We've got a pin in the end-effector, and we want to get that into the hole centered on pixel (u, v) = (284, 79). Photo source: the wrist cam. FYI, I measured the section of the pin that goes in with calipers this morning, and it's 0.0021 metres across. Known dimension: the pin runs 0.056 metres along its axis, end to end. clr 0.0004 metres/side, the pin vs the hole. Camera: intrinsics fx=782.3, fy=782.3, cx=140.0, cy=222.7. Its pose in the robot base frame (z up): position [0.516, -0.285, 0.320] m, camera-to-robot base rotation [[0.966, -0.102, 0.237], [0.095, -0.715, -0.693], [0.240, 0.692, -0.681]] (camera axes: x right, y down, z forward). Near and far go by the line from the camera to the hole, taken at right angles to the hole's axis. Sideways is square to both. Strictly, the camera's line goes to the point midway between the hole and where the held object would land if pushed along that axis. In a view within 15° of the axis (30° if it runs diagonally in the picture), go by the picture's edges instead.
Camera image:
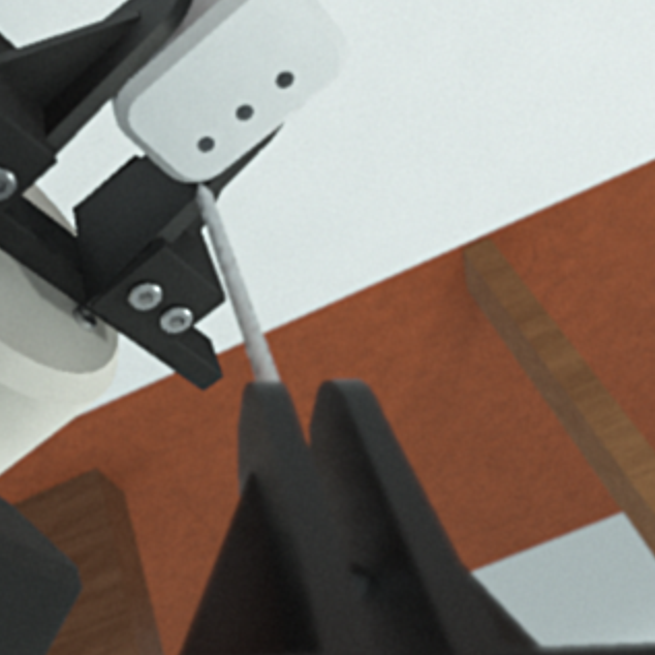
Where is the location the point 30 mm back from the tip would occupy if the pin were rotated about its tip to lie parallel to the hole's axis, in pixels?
[256, 347]
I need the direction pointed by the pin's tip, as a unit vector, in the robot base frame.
[0.12, -0.14, -0.98]
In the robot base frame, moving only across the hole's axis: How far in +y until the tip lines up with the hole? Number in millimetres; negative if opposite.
6.8
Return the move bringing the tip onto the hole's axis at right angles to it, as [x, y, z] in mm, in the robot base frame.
[15.2, 6.8, 0.9]
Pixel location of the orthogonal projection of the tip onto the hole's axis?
[321, 138]
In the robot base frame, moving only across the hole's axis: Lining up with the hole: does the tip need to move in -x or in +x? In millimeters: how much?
+x, 15.2 mm
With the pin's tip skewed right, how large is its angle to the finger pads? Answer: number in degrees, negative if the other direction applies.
-5
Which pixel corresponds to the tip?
[200, 183]
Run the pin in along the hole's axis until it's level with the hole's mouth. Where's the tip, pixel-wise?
[178, 120]
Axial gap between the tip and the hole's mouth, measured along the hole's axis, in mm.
17.1 mm
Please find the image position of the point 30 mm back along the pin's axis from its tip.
[256, 347]
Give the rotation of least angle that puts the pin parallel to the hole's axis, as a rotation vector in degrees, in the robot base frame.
[0, 0, 0]
